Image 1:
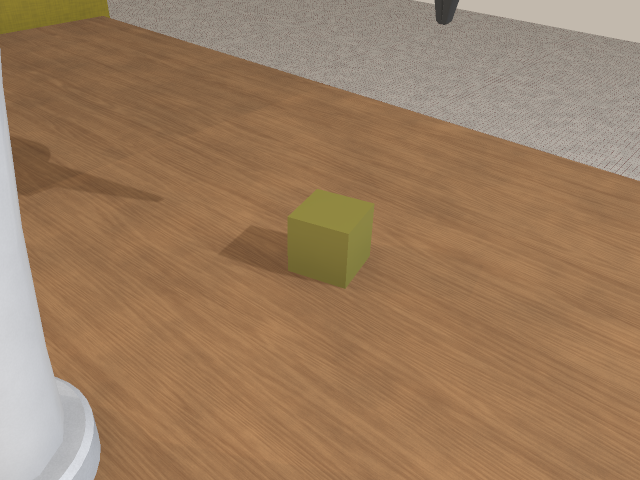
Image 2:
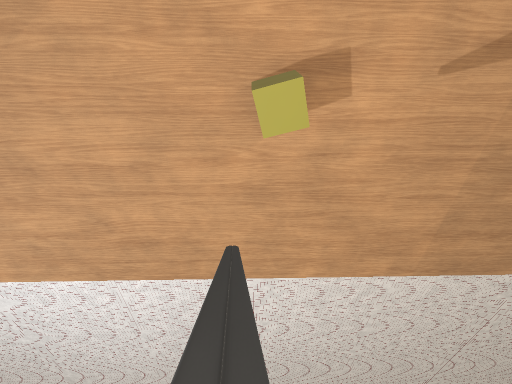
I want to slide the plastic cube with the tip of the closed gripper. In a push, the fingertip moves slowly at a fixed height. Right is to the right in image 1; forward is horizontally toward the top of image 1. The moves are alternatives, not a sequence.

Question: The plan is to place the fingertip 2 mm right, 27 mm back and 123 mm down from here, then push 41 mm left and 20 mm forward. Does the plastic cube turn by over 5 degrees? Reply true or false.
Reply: true

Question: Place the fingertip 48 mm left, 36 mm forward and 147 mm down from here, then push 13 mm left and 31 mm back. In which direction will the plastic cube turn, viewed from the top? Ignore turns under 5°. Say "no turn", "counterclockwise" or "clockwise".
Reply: counterclockwise

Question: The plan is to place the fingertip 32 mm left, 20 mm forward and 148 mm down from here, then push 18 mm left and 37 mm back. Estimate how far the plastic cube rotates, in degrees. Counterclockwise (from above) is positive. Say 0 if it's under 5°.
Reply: -32

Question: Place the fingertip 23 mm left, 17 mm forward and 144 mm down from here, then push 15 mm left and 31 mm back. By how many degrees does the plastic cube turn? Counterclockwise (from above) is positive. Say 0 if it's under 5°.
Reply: -30

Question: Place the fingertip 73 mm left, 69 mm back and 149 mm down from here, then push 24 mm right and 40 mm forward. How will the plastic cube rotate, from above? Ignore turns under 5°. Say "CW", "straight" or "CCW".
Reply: CCW

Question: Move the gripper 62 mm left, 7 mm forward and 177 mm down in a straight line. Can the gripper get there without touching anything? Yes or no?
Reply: No

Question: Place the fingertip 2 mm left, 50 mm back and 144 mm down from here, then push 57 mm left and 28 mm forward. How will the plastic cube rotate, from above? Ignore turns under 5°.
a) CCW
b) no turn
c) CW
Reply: c

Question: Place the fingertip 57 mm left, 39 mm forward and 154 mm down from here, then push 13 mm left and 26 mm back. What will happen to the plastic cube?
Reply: It slides, and turns counterclockwise by about 15° (seen from above).

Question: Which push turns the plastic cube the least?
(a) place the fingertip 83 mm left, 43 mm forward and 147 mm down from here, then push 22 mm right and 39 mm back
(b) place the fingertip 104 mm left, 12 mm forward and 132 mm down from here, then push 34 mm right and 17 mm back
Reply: (b)
